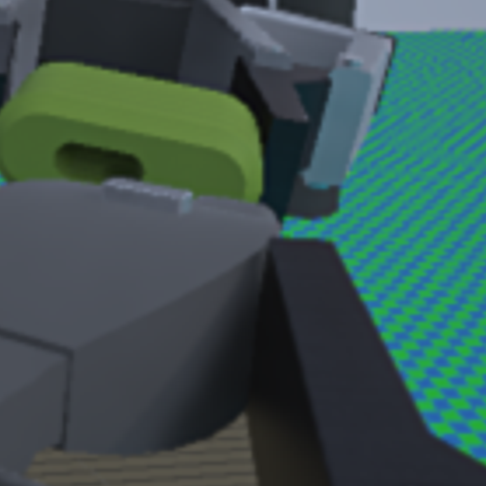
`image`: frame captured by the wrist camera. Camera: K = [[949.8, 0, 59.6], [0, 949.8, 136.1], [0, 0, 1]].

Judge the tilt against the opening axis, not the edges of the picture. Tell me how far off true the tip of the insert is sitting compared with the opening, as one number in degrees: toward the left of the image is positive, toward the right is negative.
-20°

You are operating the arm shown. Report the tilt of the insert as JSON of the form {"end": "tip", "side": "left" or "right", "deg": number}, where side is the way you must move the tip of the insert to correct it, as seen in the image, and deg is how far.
{"end": "tip", "side": "left", "deg": 20}

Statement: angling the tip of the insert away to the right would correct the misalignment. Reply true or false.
false

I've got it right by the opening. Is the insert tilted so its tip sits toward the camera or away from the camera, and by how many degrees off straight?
Tip away from the camera, 8°

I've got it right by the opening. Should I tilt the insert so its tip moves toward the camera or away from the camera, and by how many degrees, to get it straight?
Tip toward the camera, 8°

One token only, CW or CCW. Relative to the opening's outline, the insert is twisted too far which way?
CCW

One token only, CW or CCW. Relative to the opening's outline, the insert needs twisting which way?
CW

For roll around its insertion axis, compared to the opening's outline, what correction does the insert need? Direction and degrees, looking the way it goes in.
Clockwise 7°

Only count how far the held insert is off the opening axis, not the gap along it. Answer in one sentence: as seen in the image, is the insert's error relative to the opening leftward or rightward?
Its error is rightward.
